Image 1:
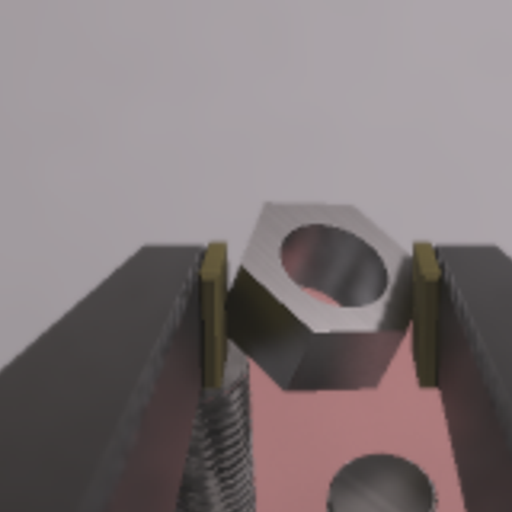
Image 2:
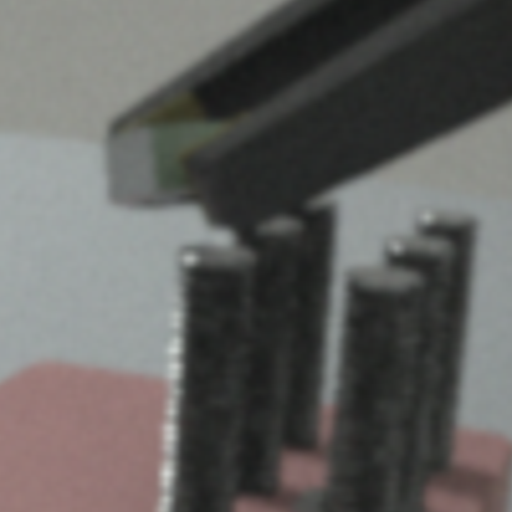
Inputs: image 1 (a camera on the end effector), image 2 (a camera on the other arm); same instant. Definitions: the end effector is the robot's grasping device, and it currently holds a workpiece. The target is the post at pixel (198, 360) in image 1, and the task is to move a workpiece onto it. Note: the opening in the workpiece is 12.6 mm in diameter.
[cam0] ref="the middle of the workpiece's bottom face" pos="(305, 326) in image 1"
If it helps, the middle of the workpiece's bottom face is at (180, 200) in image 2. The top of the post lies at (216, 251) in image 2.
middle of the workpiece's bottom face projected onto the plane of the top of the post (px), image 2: (178, 234)
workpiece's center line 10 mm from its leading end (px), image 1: (334, 266)
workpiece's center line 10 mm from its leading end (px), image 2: (174, 136)
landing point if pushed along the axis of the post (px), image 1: (306, 357)
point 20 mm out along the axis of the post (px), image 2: (223, 116)
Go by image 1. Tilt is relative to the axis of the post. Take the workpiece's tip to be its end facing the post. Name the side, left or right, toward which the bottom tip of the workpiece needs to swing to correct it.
right
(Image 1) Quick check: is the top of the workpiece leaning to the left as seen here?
No.
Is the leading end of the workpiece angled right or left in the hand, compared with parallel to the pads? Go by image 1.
left
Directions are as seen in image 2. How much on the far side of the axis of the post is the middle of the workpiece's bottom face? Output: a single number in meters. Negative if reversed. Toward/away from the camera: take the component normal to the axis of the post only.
+0.0112
